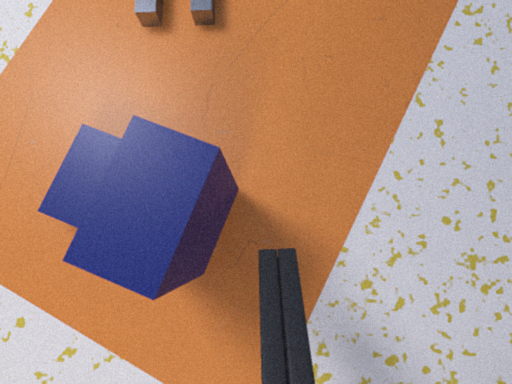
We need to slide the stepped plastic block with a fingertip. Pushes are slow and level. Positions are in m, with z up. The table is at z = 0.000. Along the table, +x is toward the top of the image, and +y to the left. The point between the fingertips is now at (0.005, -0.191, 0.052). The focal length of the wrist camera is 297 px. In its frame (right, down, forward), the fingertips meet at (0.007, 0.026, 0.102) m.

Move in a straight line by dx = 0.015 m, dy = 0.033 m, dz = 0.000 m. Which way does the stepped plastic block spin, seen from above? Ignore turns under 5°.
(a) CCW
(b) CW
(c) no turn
c

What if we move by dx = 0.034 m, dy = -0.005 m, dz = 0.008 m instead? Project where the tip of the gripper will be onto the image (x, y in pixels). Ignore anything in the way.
(290, 164)

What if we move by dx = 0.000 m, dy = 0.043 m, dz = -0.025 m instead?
(175, 261)
